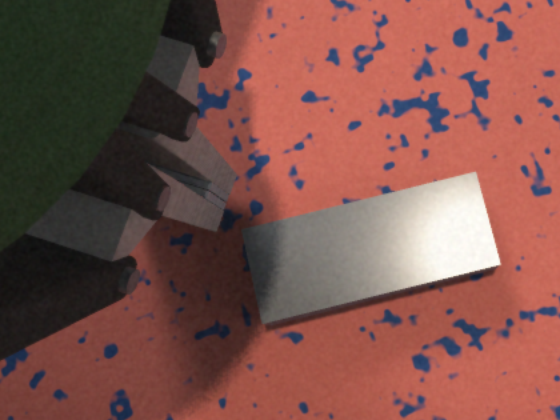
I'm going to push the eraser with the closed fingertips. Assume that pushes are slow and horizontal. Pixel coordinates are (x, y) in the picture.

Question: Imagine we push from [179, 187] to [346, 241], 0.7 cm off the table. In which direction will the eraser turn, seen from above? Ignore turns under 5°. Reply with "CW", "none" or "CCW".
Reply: CCW
